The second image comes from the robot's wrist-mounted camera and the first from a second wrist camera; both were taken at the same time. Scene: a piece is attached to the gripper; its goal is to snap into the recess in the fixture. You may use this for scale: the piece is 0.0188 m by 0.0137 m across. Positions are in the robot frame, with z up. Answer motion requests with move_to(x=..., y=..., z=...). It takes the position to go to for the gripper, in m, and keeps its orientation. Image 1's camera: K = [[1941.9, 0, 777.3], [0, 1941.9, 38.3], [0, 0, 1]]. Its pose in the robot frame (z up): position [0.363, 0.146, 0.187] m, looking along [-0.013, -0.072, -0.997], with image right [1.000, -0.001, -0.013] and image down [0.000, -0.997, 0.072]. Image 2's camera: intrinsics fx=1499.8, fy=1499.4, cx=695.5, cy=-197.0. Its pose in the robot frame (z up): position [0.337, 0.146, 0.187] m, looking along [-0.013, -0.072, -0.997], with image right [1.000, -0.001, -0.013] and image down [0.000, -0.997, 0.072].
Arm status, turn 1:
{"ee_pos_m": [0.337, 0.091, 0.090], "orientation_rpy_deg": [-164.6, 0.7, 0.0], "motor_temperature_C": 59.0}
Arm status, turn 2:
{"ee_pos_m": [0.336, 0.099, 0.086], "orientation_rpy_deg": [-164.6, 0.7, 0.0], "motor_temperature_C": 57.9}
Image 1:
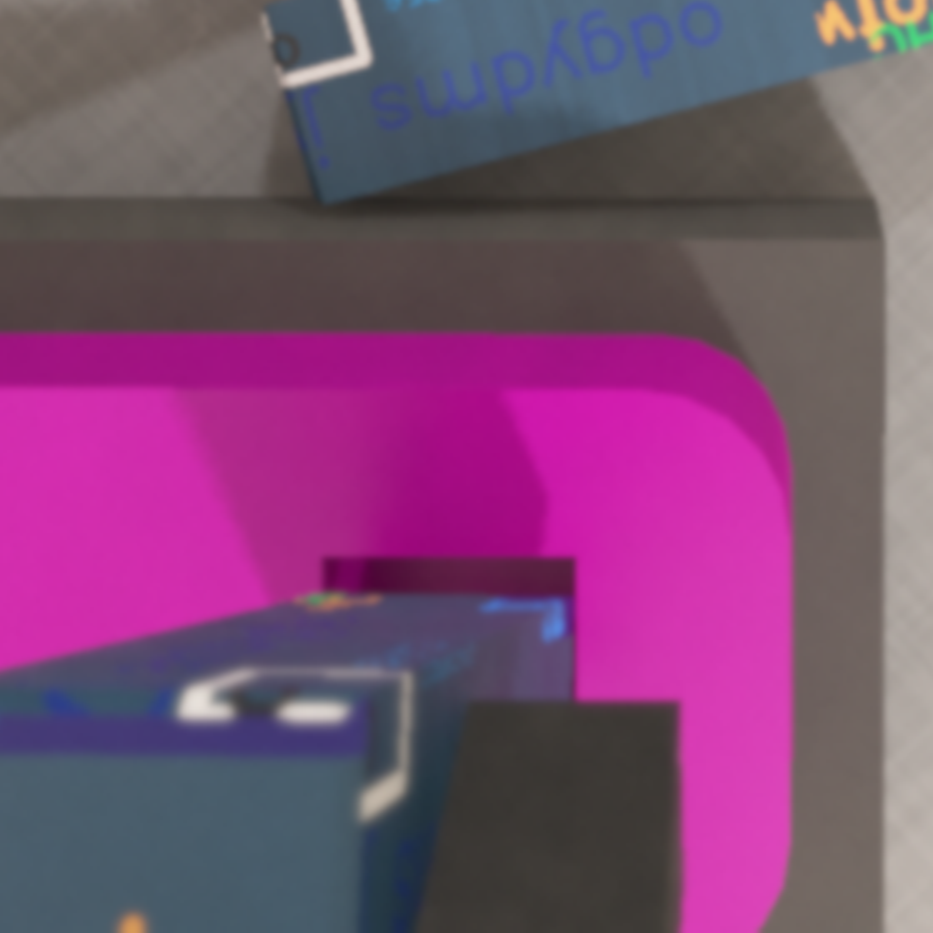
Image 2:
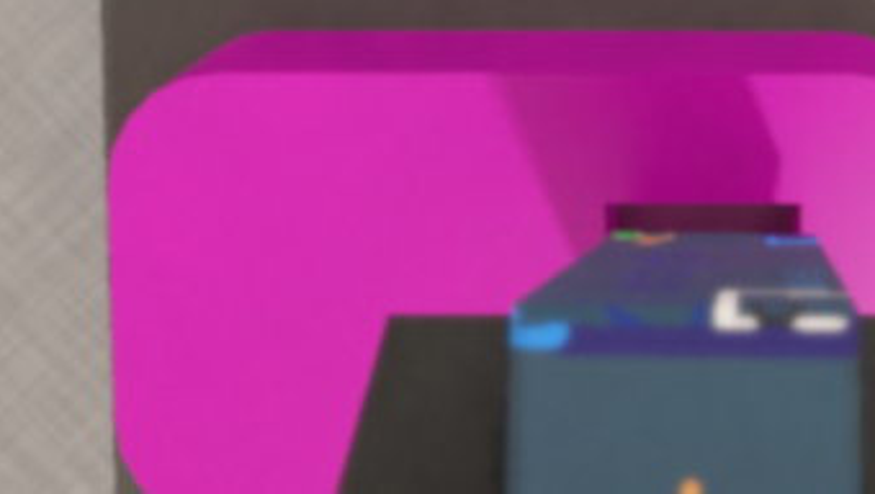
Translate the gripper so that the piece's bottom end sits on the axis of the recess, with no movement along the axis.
move_to(x=0.335, y=0.099, z=0.086)
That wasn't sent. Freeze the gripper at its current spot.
move_to(x=0.336, y=0.099, z=0.086)
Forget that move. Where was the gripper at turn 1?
[0.337, 0.091, 0.090]
